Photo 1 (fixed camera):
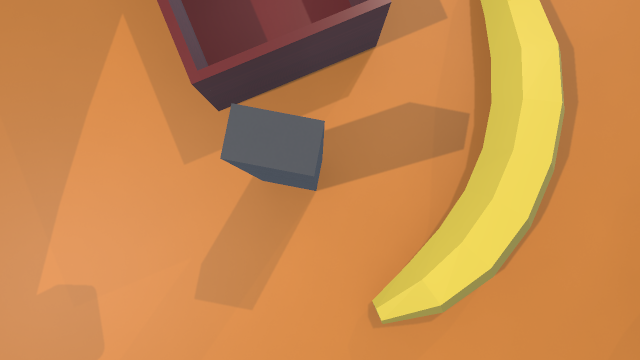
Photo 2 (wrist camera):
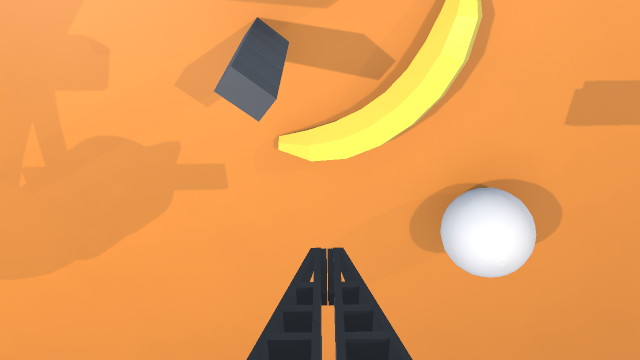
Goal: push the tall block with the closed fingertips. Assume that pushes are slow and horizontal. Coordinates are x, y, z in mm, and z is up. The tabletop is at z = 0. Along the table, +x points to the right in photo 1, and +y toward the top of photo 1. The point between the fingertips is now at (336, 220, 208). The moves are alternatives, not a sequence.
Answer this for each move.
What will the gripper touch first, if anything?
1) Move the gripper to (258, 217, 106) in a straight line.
Nothing
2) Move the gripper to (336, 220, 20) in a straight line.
The tall block
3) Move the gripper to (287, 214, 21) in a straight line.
The tall block
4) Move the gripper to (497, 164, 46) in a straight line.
The ball
